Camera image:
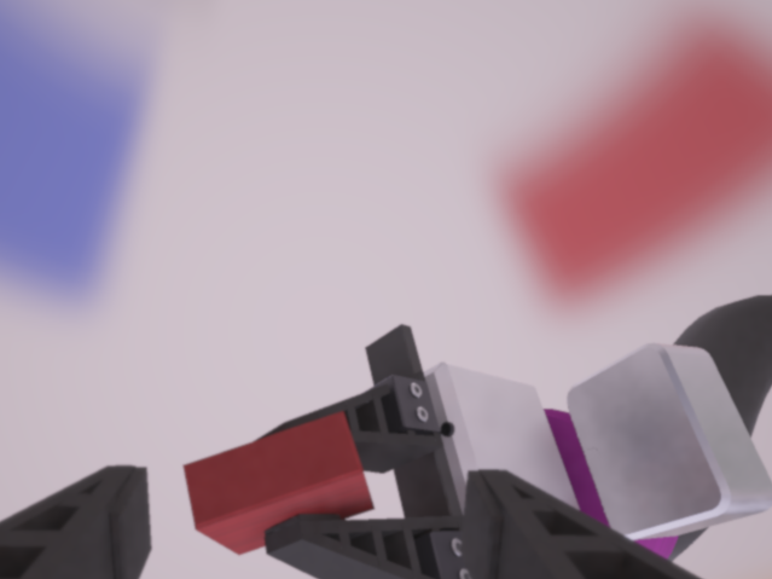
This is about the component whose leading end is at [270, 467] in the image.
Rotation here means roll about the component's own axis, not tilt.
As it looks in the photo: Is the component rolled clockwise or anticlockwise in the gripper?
anticlockwise
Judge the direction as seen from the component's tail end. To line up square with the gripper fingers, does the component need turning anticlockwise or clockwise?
anticlockwise
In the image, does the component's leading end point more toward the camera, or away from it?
toward
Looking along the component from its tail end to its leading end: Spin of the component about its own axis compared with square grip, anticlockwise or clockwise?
clockwise
